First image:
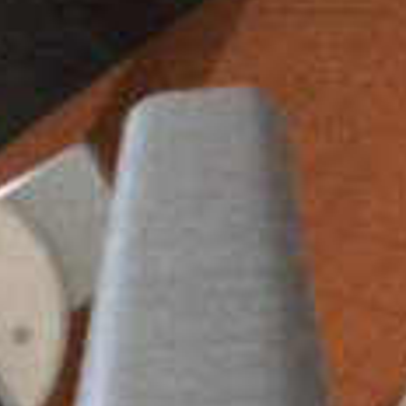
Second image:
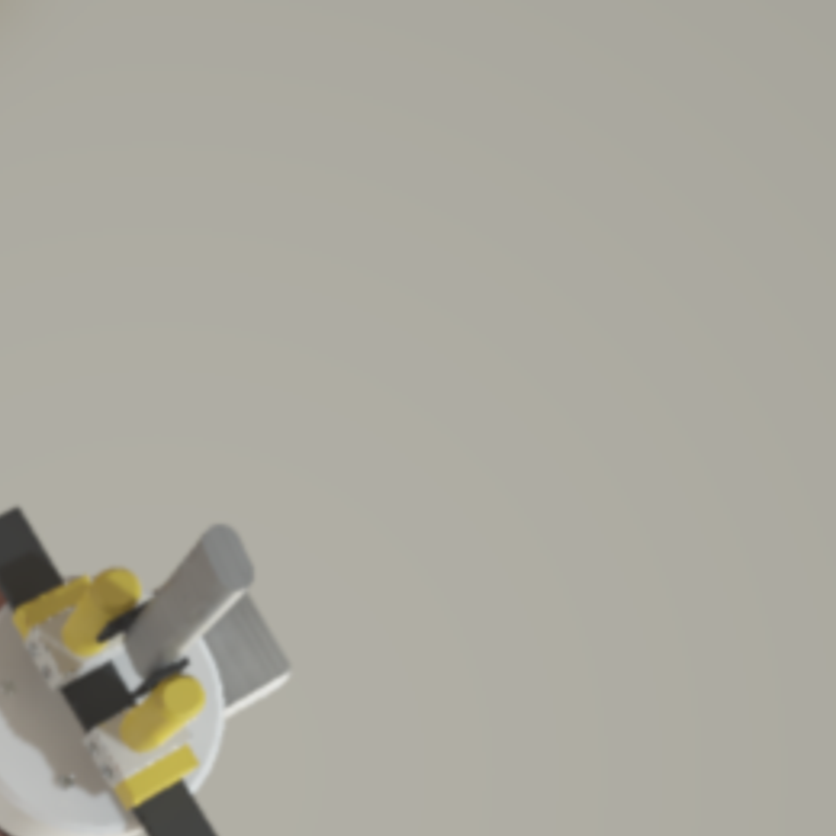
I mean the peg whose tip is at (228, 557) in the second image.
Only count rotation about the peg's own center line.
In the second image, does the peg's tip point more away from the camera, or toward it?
toward
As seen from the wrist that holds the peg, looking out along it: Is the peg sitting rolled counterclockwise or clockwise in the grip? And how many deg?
counterclockwise, 6°
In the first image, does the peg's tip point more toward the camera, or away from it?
away
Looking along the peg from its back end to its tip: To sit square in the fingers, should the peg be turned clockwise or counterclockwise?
clockwise
